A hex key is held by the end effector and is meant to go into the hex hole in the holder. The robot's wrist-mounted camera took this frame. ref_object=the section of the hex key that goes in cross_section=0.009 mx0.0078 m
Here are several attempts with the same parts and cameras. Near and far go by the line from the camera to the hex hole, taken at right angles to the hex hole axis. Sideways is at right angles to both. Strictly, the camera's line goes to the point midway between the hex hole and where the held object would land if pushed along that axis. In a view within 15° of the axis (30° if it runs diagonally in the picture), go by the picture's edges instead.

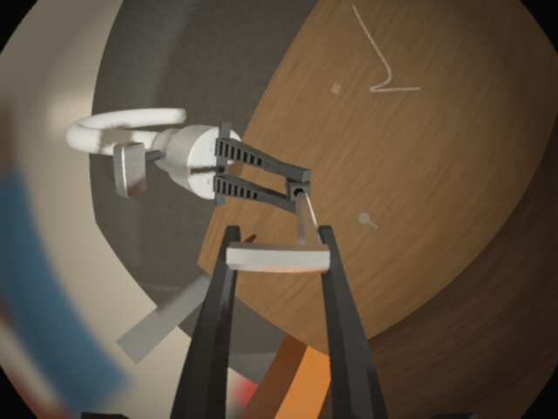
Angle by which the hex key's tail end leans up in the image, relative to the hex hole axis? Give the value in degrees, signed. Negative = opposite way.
0.0

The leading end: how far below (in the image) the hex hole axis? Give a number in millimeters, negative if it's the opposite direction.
-1.4

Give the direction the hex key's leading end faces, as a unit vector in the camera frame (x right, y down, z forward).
[0.06, -0.31, 0.95]

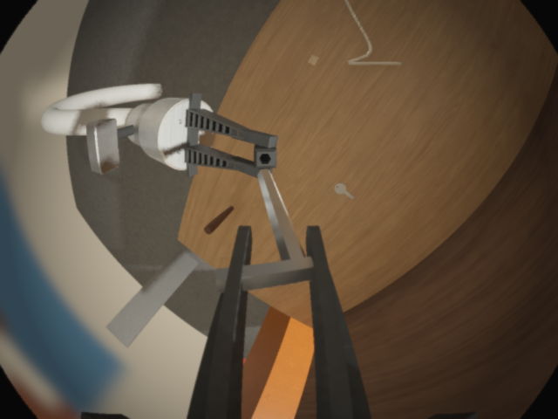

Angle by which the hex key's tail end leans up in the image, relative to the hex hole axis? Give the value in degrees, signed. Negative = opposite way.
-9.4

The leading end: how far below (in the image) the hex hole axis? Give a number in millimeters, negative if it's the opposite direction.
+4.1

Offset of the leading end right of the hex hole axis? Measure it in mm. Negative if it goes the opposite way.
-1.5

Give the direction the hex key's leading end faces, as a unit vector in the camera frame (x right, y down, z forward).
[-0.21, -0.56, 0.80]

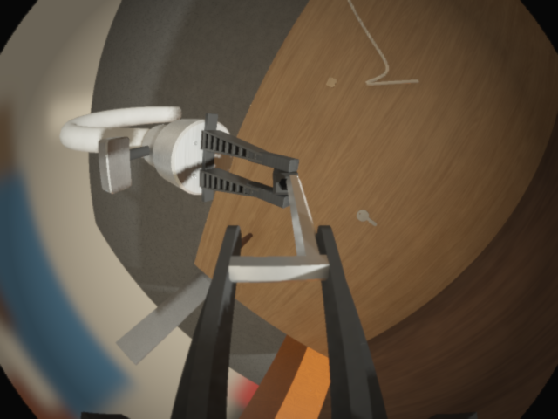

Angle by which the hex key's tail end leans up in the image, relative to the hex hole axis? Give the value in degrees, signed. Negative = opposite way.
-12.5

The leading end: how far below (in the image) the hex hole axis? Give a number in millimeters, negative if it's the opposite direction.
-4.4

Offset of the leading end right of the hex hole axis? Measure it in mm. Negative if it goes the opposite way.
+4.9

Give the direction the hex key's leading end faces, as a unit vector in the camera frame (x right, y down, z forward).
[-0.02, -0.50, 0.86]

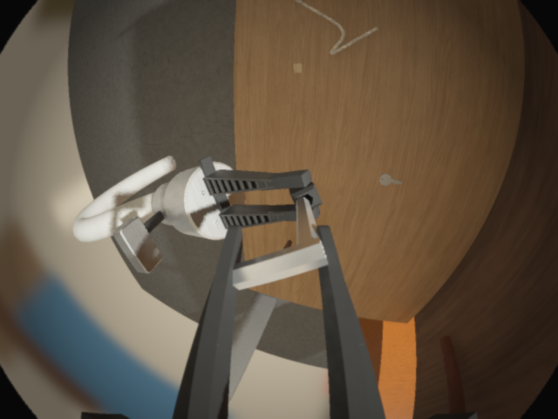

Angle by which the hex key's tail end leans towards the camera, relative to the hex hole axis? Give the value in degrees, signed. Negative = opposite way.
+6.3

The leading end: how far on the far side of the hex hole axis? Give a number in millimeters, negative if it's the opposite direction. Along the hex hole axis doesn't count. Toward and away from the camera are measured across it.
+0.1

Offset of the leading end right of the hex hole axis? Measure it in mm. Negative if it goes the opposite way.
-3.4

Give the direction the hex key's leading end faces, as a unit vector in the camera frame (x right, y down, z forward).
[0.08, -0.24, 0.97]

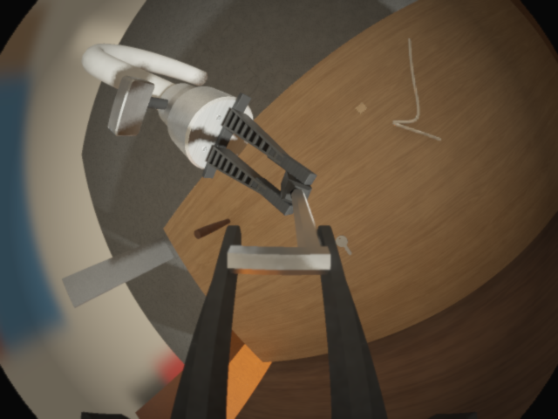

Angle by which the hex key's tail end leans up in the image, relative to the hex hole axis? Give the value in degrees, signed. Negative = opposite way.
-2.0

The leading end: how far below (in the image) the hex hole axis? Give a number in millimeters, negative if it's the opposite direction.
-1.3

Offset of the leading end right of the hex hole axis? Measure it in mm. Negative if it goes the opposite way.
+0.5

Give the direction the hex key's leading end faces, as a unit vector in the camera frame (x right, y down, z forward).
[0.02, -0.35, 0.94]

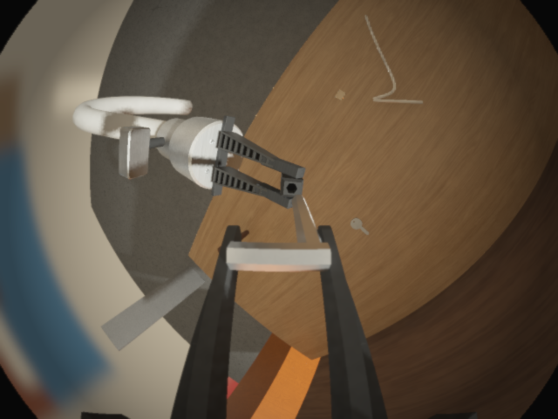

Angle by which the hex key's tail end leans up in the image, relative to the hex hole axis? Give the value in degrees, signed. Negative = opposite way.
+1.2

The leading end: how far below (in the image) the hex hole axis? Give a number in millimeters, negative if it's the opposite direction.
+2.2

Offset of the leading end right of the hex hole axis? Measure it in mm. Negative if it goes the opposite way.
+2.9

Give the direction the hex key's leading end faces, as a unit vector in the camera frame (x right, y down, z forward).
[0.03, -0.28, 0.96]

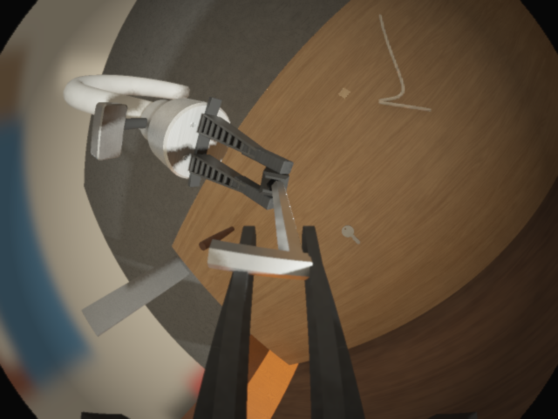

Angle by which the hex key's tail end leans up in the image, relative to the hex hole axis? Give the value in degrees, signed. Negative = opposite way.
-8.0

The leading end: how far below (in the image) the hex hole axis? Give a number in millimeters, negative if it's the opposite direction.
+0.6

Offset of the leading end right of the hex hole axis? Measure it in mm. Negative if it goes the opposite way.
+3.1

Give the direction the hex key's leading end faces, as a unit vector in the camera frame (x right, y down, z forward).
[-0.07, -0.44, 0.90]

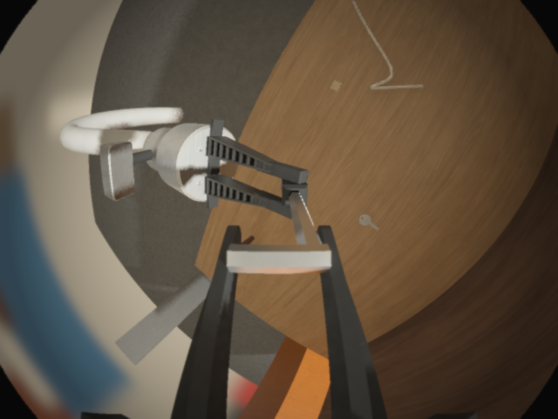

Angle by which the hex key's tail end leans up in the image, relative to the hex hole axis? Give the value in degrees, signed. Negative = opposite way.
0.0

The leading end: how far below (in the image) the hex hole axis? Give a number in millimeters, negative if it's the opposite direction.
0.0

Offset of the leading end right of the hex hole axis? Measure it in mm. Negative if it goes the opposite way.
0.0

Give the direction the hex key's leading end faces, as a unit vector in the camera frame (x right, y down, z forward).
[0.00, -0.31, 0.95]
